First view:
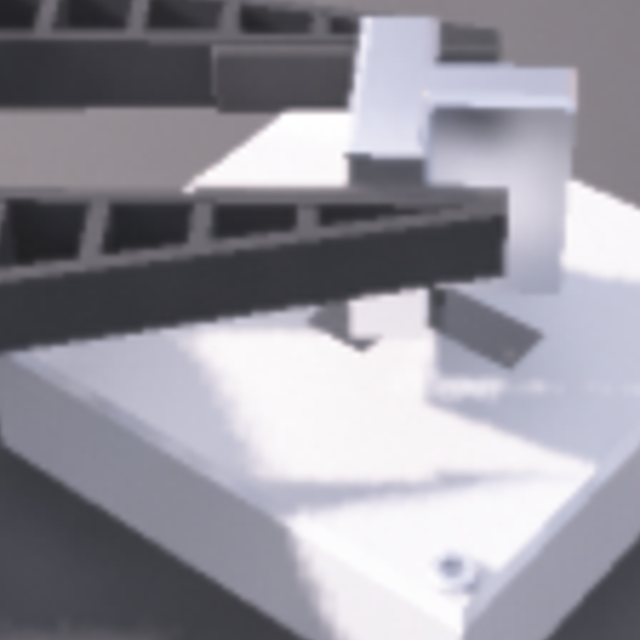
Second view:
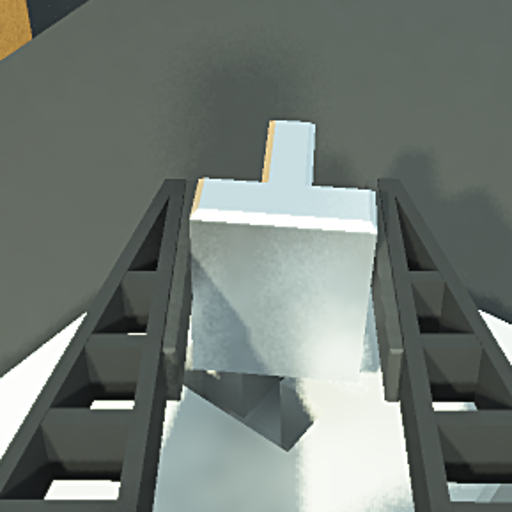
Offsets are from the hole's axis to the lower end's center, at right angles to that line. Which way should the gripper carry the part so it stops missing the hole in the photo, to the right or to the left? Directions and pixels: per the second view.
It should carry it to the left.

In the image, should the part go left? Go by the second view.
Yes

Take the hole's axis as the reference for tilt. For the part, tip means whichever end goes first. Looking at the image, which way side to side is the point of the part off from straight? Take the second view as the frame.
Left

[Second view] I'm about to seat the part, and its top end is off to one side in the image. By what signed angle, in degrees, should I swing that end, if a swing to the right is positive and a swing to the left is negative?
-3°

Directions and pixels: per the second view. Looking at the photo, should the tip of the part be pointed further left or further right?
It should be pointed further right.

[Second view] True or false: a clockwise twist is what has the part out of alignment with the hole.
False

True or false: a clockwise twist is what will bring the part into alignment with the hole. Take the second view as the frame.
True

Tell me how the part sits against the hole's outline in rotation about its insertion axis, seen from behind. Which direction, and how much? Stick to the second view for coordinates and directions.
Counterclockwise, 33 degrees

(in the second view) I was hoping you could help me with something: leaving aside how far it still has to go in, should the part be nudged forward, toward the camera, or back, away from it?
forward

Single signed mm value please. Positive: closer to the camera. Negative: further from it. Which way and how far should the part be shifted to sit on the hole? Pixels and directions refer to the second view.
2.0
